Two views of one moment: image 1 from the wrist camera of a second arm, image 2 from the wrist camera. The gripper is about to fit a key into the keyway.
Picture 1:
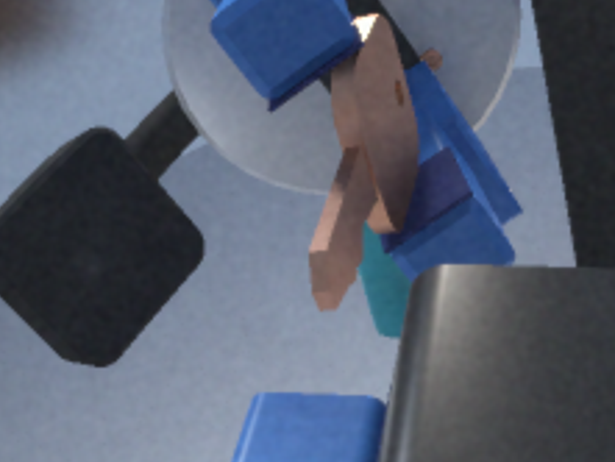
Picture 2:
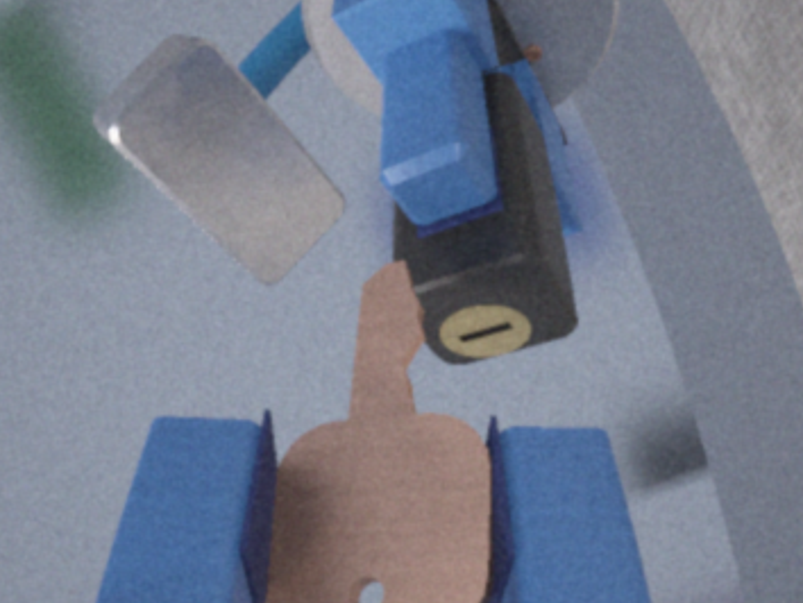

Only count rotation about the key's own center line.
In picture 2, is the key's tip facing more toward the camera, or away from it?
Away
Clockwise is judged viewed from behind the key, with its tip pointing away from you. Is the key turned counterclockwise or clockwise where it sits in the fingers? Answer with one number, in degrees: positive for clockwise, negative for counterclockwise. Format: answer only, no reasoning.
-21
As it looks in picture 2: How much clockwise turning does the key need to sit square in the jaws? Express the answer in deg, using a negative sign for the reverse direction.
21
